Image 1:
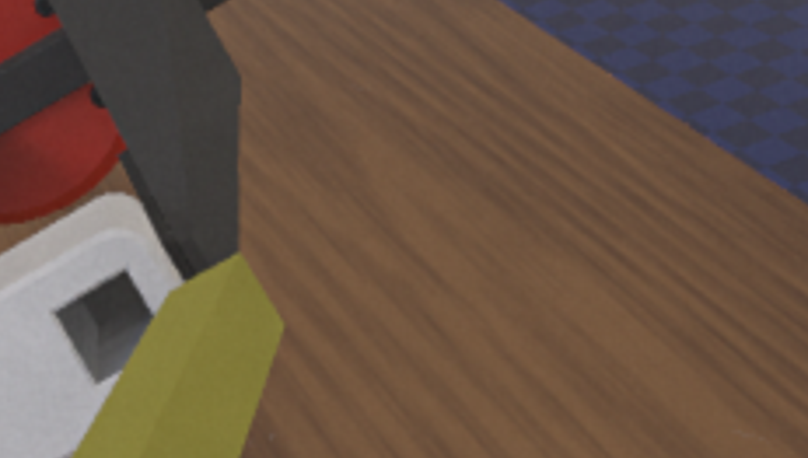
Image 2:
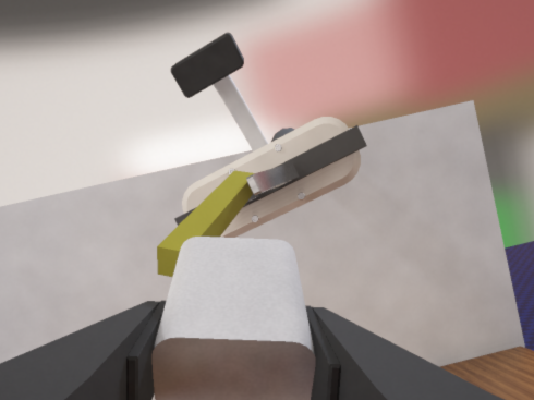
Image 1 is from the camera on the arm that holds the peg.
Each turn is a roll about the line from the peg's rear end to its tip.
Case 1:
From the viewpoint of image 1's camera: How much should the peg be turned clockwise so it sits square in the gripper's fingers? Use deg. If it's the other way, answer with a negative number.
32
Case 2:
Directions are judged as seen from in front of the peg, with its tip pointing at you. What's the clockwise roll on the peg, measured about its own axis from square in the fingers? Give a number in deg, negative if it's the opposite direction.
32
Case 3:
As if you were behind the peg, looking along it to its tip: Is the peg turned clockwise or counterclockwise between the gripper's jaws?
counterclockwise
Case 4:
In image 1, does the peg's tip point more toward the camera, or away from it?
away
